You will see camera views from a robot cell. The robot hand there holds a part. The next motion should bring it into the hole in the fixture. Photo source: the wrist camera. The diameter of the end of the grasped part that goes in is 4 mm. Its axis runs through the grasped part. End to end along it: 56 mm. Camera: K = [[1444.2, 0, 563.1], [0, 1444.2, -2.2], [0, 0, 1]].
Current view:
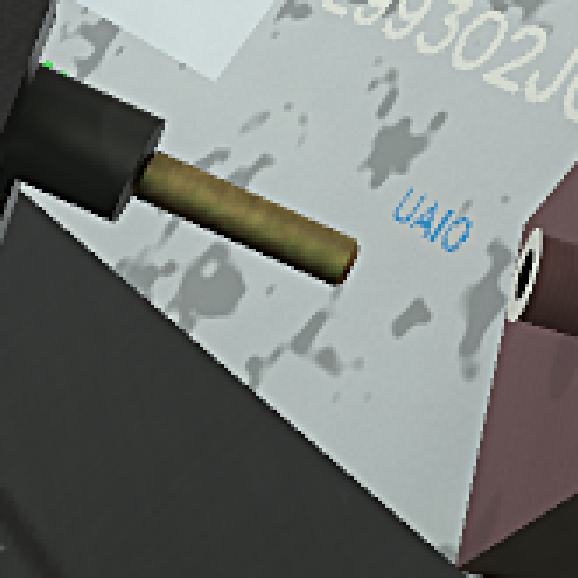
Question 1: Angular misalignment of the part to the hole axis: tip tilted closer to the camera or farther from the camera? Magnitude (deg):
closer, 2.9°
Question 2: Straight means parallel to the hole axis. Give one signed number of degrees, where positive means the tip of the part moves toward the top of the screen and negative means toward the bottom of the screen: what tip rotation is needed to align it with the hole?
7.6
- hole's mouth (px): x=525, y=275
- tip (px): x=352, y=265
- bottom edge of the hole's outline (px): x=517, y=300
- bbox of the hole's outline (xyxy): [516, 249, 534, 300]
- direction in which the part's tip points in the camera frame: [0.90, 0.43, 0.11]
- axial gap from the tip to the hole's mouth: 13.9 mm
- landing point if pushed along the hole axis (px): x=517, y=314
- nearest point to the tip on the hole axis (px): x=362, y=226
